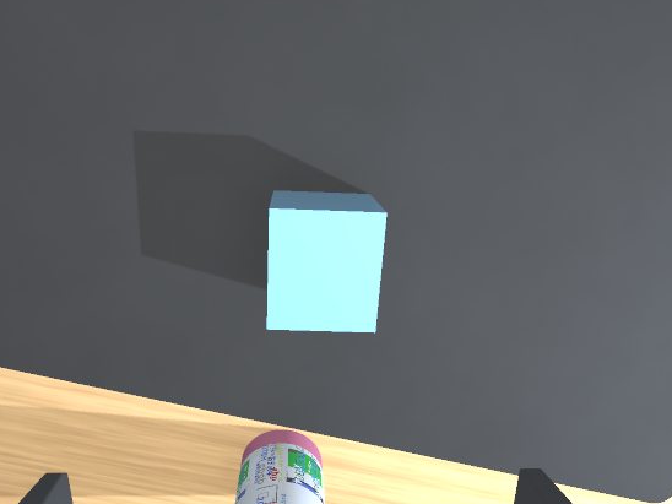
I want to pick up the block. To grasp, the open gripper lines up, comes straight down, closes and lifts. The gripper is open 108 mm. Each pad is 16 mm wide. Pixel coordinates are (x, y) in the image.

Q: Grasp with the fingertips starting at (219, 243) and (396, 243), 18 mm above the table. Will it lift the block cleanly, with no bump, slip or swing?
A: Yes.
